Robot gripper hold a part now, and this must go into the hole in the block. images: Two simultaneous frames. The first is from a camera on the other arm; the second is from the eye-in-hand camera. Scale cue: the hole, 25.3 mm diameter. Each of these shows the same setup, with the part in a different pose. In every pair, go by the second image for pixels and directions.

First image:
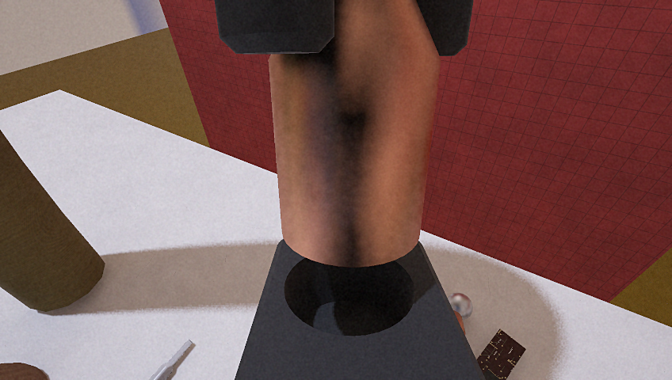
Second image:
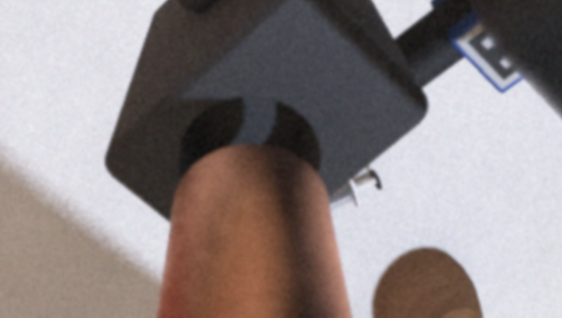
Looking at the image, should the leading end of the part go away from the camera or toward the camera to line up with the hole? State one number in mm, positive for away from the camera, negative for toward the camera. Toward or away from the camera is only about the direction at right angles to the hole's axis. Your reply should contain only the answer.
0.0

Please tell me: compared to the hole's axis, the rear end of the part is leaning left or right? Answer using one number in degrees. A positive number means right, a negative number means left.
0

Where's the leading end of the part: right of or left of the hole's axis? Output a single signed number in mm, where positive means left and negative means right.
0.0

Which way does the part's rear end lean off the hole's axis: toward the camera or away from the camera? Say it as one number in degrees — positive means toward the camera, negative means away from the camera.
0

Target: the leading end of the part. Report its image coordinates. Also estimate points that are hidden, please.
(251, 209)

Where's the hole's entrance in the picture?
(249, 159)

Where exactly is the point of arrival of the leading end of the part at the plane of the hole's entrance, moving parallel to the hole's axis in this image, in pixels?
(249, 159)

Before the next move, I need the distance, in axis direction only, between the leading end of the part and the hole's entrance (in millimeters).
12.4 mm

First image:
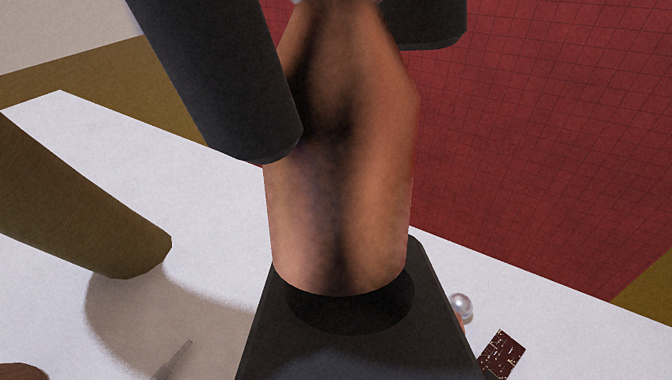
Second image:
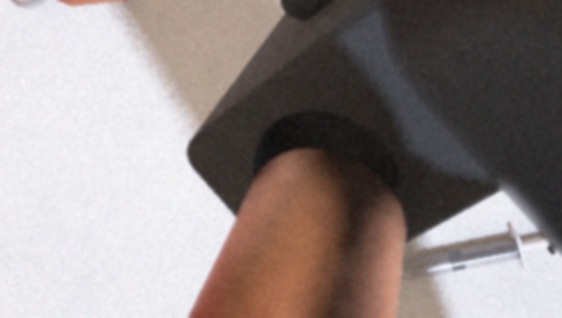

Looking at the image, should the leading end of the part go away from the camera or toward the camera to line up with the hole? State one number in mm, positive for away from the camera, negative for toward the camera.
-0.8

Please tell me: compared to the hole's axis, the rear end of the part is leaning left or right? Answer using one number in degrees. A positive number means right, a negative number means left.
+1

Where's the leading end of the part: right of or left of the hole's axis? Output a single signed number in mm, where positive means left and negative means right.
-1.9

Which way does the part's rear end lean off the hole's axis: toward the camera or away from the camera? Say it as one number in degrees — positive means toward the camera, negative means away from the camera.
0

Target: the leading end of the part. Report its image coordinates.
(325, 217)

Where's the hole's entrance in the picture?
(324, 179)

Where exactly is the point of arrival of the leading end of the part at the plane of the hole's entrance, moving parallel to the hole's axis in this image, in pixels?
(334, 187)

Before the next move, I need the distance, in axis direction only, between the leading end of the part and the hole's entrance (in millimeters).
7.4 mm

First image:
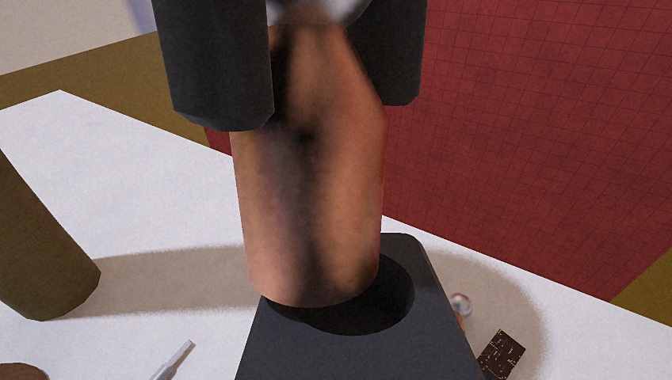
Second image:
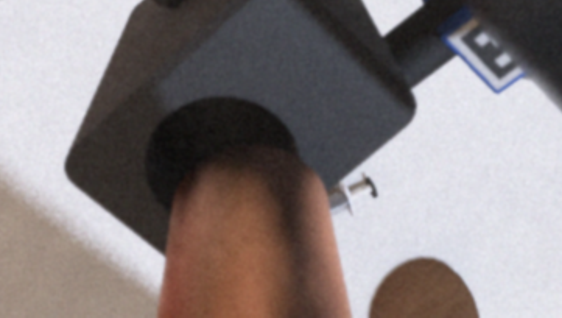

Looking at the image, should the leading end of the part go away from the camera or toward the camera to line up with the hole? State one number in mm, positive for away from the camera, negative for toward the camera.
-4.9

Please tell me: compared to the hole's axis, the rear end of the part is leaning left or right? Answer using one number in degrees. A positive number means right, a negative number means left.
0

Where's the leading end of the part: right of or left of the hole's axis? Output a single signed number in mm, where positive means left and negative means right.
-4.7

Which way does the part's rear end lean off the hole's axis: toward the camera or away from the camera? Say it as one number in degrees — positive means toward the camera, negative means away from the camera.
0

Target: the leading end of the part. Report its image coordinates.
(250, 211)

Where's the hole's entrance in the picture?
(222, 165)

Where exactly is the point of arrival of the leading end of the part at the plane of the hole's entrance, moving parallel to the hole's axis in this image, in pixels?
(250, 191)

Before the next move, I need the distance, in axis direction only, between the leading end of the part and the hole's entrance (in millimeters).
4.7 mm
